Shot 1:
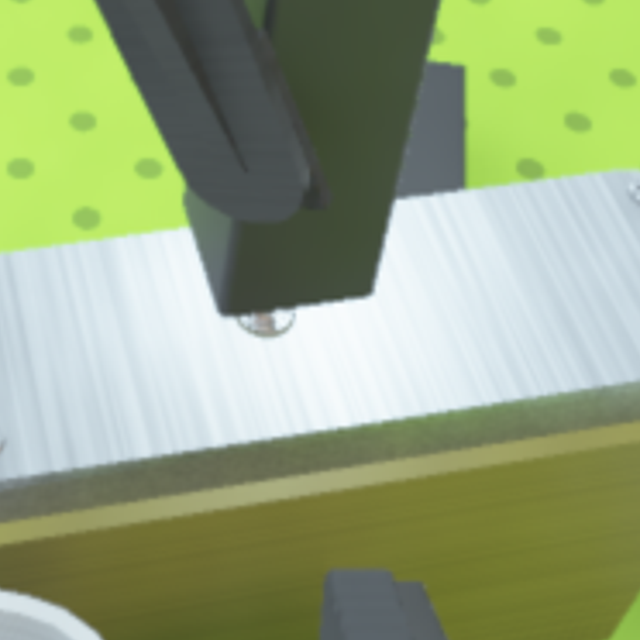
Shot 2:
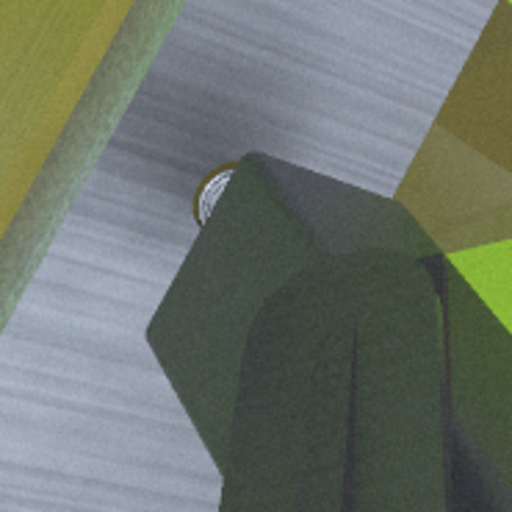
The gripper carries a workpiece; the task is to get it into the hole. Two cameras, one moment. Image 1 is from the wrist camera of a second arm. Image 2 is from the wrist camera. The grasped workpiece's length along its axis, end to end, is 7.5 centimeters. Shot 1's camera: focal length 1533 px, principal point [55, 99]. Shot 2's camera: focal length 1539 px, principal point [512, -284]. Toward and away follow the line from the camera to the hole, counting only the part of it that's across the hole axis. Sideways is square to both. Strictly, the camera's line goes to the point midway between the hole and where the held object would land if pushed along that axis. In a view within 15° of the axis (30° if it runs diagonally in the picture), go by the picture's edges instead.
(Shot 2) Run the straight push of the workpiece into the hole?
Yes. It's lined up and straight, so guide it straight in.
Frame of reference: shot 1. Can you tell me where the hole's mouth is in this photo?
[264, 312]
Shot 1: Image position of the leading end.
[263, 311]
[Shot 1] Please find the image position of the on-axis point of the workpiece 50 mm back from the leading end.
[308, 63]
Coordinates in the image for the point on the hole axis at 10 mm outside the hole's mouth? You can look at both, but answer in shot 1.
[272, 270]
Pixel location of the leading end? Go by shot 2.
[230, 199]
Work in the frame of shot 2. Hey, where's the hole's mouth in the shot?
[230, 197]
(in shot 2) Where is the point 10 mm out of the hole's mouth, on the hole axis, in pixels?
[263, 242]
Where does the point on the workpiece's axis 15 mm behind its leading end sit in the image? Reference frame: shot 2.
[278, 269]
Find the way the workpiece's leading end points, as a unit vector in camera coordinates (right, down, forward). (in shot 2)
[-0.49, -0.22, 0.84]
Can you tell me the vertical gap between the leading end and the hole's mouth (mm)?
0.2 mm
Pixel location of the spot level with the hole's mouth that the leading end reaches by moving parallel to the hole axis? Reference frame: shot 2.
[230, 198]
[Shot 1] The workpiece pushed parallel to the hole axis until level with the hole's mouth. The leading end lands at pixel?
[263, 312]
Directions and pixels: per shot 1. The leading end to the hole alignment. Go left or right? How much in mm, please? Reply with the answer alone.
right, 0.1 mm
